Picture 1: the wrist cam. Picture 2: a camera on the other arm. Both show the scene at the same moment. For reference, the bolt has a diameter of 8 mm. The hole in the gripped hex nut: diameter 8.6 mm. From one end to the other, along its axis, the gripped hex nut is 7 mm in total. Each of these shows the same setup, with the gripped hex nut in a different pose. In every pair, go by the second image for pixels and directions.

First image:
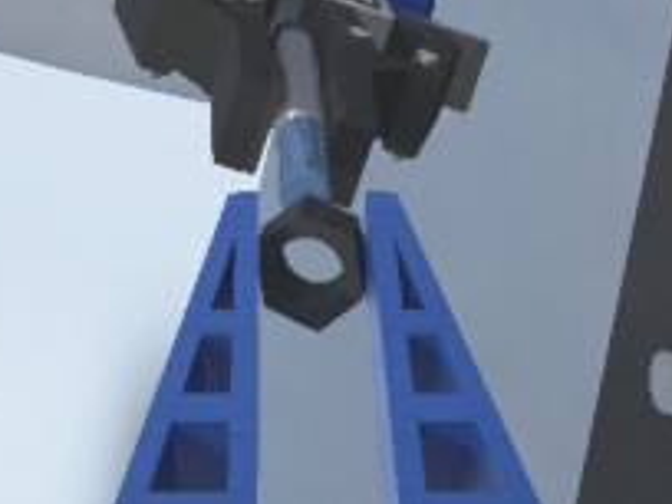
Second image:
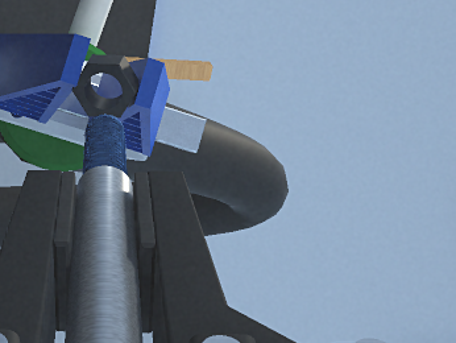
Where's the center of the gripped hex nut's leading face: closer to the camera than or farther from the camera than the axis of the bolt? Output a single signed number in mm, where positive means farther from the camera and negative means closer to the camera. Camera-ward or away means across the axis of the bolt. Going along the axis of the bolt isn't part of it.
-1.2
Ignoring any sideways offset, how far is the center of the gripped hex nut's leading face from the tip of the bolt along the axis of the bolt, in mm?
17.6 mm

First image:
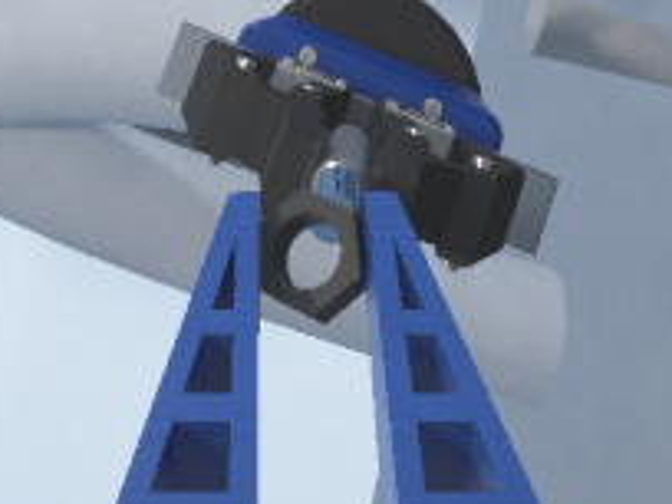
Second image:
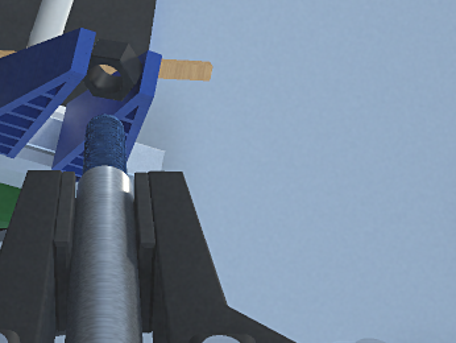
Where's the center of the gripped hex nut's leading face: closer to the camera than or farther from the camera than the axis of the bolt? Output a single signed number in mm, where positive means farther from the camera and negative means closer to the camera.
-0.3
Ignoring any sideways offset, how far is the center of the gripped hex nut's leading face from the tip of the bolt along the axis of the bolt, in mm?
27.6 mm

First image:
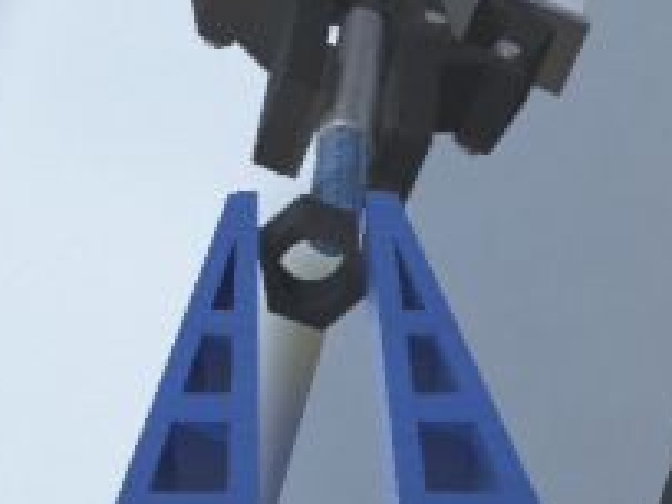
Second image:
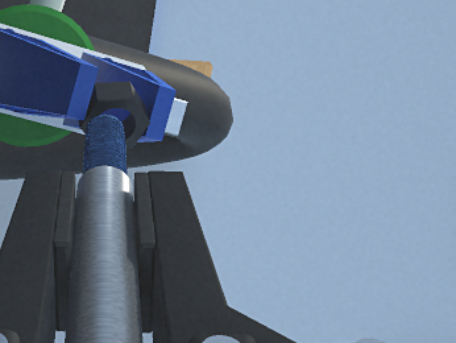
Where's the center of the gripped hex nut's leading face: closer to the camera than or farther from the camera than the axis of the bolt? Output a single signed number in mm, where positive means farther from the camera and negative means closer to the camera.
0.8
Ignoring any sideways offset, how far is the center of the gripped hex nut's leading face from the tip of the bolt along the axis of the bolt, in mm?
4.2 mm

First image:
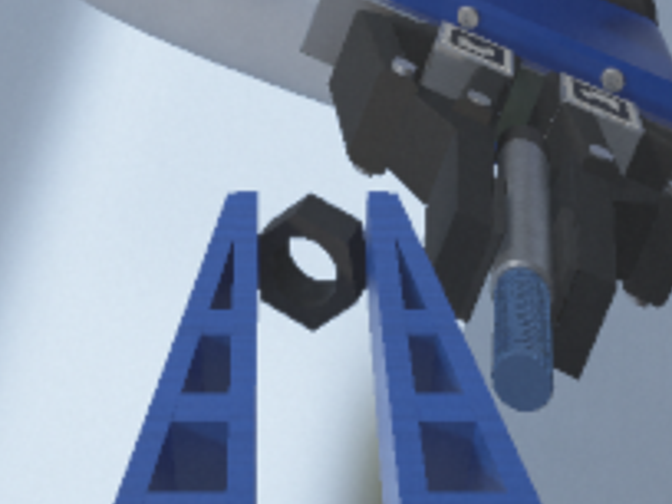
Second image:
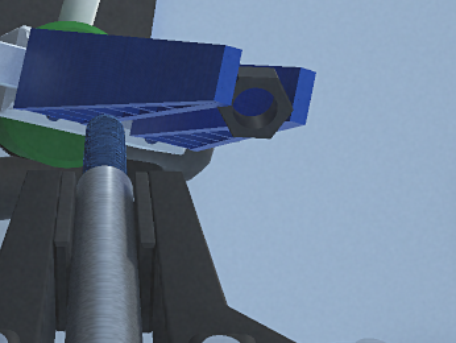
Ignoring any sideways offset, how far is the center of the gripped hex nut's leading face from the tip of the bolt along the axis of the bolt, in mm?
1.0 mm

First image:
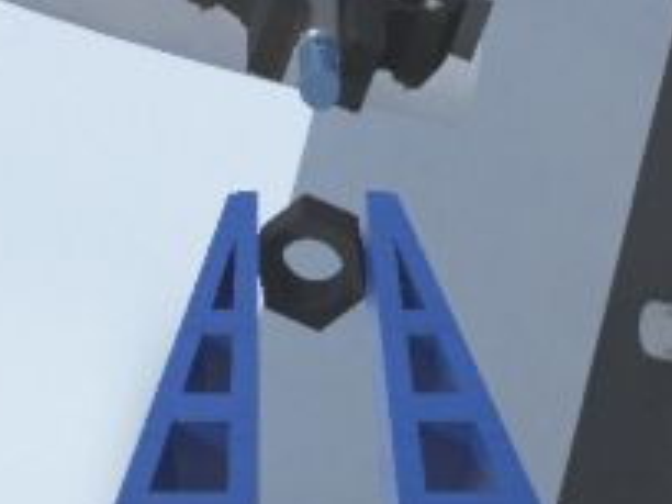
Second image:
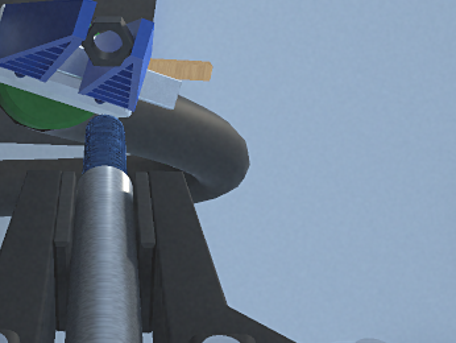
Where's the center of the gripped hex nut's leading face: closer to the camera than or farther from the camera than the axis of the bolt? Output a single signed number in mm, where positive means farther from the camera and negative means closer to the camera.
1.3
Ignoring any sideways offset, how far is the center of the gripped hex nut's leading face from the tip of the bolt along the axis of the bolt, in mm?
57.4 mm

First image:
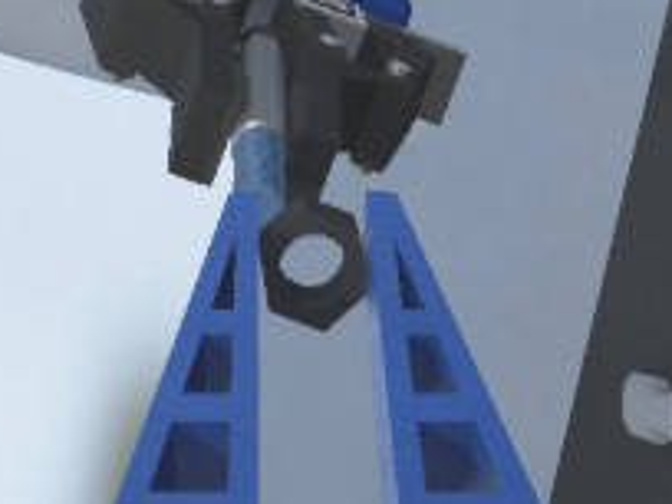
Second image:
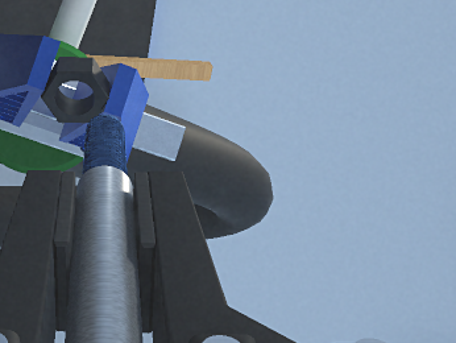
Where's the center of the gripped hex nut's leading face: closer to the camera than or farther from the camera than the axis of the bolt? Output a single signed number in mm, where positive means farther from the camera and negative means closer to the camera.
-2.1
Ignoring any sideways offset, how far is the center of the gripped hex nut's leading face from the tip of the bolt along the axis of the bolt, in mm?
10.9 mm
